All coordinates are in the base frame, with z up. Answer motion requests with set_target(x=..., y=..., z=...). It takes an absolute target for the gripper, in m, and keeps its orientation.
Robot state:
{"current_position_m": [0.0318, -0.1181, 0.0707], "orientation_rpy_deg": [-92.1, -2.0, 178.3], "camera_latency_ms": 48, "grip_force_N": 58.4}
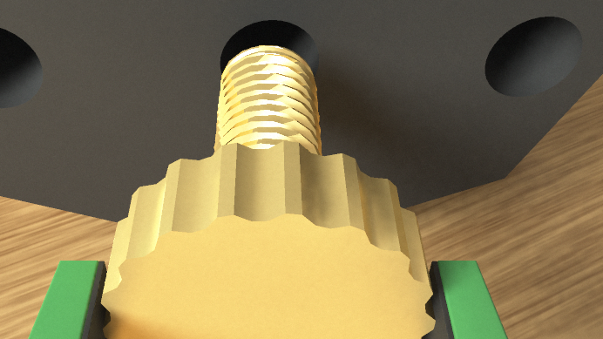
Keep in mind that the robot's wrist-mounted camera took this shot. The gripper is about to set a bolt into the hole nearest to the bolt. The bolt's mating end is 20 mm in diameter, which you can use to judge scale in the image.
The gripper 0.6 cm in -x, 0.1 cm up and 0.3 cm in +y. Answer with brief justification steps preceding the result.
Now at [0.0318, -0.1181, 0.0707]
Move by [-0.0060, 0.0030, 0.0010]
x: 0.0318 - 0.0060 = 0.0258
y: -0.1181 + 0.0030 = -0.1151
z: 0.0707 + 0.0010 = 0.0717
Answer: set_target(x=0.0258, y=-0.1151, z=0.0717)
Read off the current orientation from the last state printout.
[-92.1, -2.0, 178.3]
